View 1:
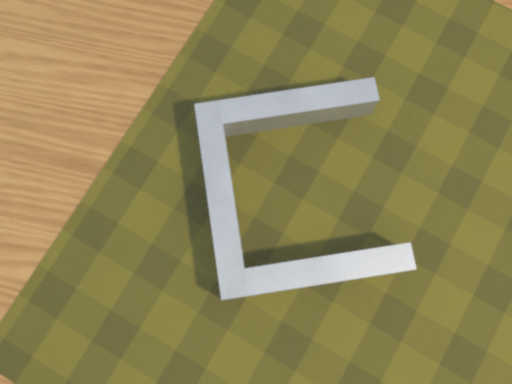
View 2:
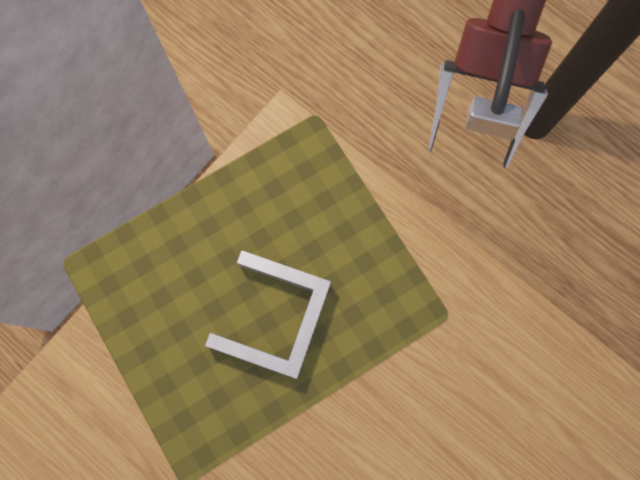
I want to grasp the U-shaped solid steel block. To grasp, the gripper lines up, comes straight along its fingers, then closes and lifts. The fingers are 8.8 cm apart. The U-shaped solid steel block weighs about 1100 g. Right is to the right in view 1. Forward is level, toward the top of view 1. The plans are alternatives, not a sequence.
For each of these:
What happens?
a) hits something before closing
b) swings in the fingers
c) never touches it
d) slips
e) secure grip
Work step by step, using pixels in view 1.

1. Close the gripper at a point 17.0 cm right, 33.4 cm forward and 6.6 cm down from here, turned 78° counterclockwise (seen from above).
Open fingertips: (357, 41) and (369, 165)
Their height above the table: 1.1 cm
Way in: clear.
The fingers overlap it by 1.5 cm from their tips.
Width at the pads: 1.6 cm
Once gripped, the pads press on it head-on.
Weight: about 1100 g
Center of mass: (277, 191)
That's more twist than the pads can resist.
Answer: b

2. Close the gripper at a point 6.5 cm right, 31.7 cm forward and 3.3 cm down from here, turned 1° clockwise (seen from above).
Open fingertips: (129, 124) and (272, 92)
Their height above the table: 4.3 cm
Way in: clear.
Between the pads: nothing. They close 1.7 cm short of it.
Answer: c
